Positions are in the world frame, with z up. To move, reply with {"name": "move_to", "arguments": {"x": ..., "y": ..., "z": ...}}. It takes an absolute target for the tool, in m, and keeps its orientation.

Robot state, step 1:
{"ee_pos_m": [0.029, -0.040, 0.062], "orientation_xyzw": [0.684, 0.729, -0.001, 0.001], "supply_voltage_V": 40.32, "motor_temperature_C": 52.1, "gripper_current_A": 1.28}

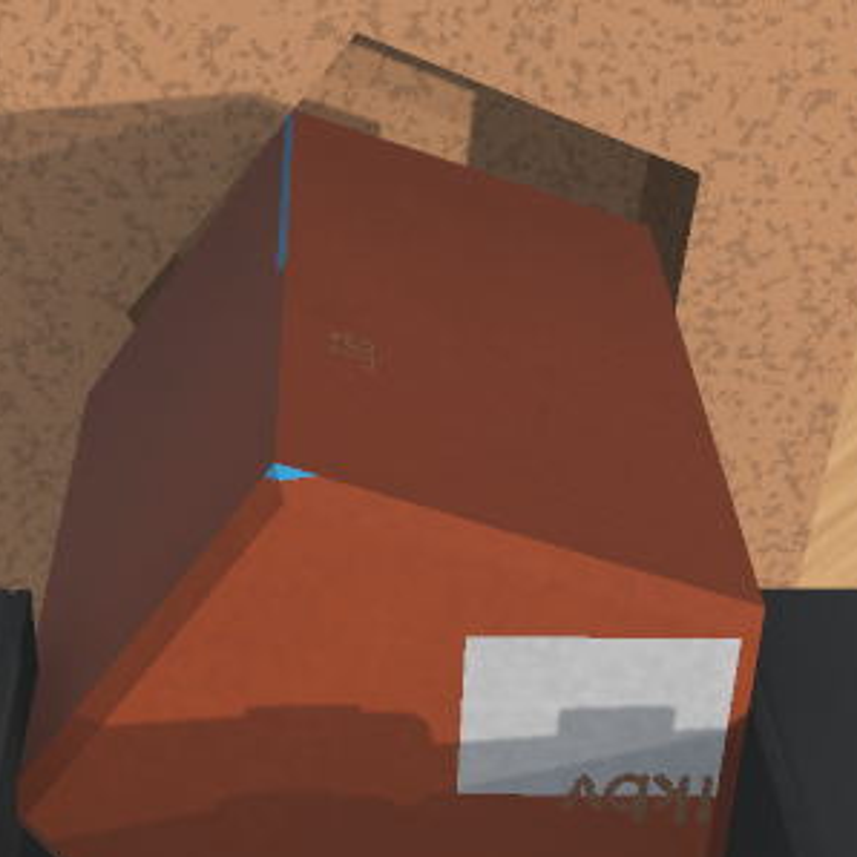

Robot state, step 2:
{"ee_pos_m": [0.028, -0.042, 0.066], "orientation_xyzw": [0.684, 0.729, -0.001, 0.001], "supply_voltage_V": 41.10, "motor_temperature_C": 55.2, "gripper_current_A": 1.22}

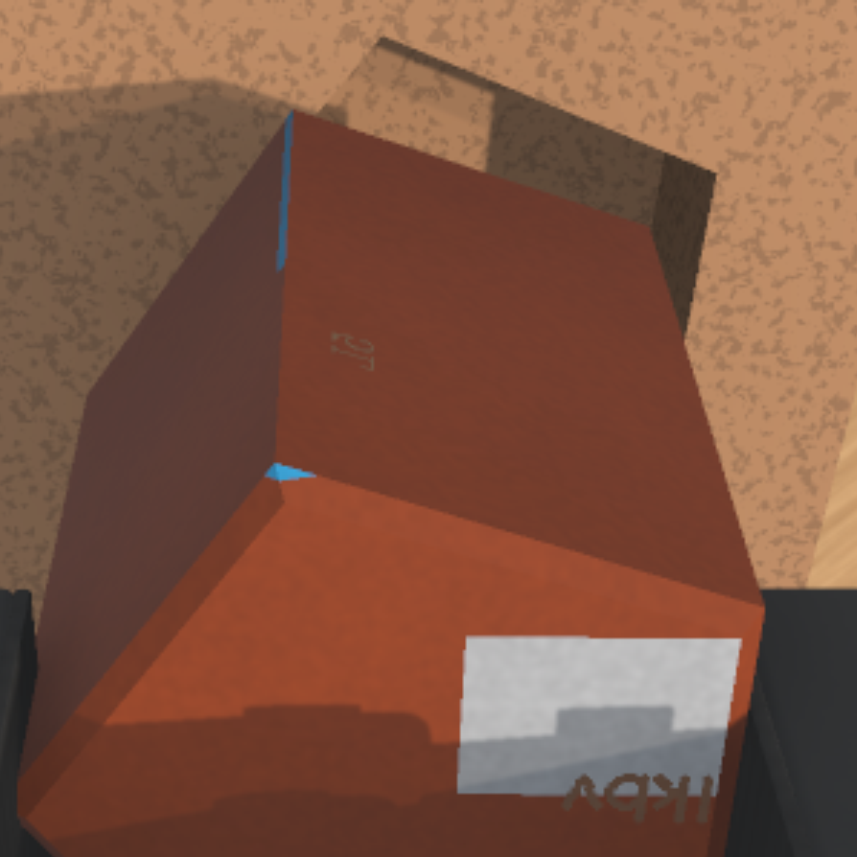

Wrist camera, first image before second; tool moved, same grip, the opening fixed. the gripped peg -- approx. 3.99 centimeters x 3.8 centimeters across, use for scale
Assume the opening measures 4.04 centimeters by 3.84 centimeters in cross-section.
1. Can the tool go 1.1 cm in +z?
{"name": "move_to", "arguments": {"x": 0.028, "y": -0.042, "z": 0.077}}
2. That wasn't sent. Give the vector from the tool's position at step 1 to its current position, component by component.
[-0.001, -0.002, 0.004]
